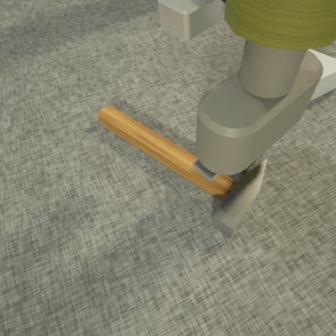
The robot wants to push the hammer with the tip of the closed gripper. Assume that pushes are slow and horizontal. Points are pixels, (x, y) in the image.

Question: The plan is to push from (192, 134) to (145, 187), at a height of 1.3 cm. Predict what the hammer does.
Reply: It slides, and turns counterclockwise by about 45° (seen from above).
